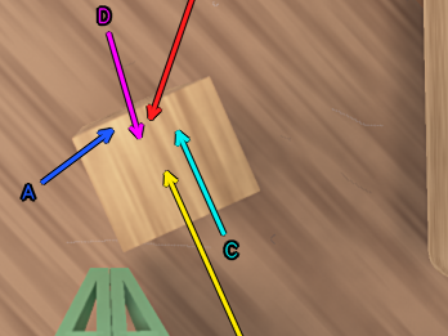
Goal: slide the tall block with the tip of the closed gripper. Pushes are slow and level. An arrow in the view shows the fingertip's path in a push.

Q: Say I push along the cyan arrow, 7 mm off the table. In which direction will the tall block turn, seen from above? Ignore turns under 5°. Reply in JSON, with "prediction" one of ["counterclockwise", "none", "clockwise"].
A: {"prediction": "counterclockwise"}
